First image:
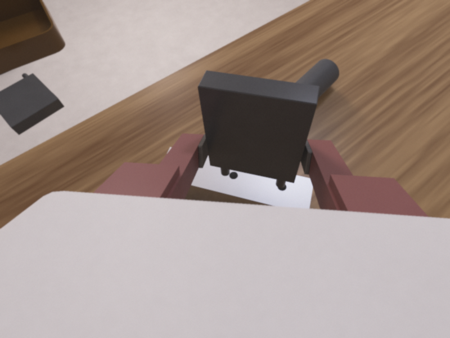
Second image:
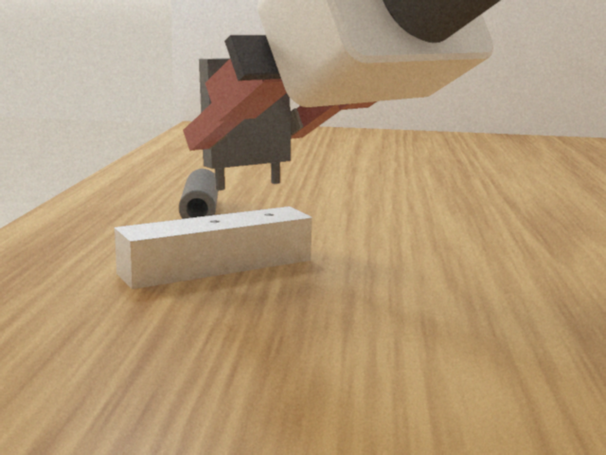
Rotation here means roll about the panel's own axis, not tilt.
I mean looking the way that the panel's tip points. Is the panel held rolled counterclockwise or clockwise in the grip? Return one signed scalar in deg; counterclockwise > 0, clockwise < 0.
-10
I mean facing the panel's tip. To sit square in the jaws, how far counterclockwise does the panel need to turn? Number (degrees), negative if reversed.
-10
